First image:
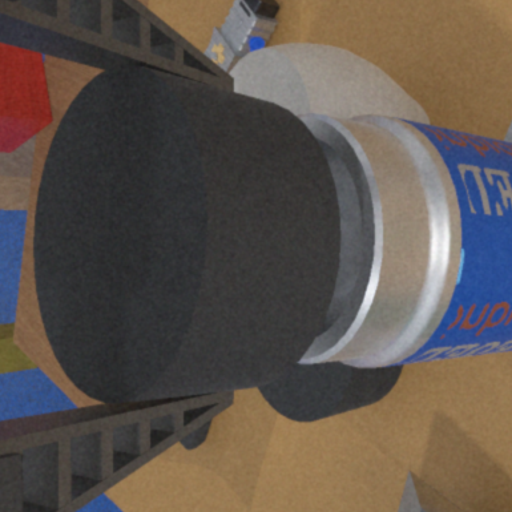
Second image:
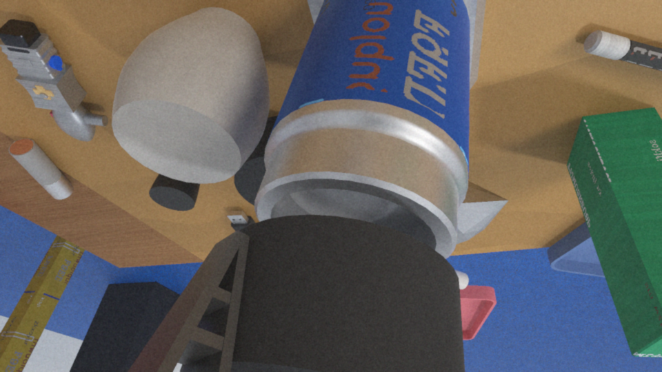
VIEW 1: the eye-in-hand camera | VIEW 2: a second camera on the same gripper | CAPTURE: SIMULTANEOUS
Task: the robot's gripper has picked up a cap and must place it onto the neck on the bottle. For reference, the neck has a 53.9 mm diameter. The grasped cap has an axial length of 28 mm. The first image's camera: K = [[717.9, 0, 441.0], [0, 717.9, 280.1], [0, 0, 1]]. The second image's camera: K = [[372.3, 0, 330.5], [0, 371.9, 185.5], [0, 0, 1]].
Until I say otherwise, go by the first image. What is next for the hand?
Tilt the cap's rear end 2° down in the image and 6° farther from the camera, pivoting on its leading end. Shift the cap 1.6 mm up in the image and 2.5 mm closer to the camera. Then guide it straight on.
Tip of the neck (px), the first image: (295,238)
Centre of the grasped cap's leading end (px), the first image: (241,244)
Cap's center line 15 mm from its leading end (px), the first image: (175,239)
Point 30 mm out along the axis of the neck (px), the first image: (160,233)
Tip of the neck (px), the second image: (350,236)
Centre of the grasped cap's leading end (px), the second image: (338,280)
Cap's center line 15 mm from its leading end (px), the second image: (329,340)
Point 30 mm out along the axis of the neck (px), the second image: (326,355)
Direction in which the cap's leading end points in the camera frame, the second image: [0.15, -0.77, 0.62]
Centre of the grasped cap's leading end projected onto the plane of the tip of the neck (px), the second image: (346,239)
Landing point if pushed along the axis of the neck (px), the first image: (288,246)
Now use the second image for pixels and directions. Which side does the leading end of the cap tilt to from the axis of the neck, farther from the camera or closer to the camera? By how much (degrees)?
5° farther
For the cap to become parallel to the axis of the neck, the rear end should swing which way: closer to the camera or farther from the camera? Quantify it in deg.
5° farther
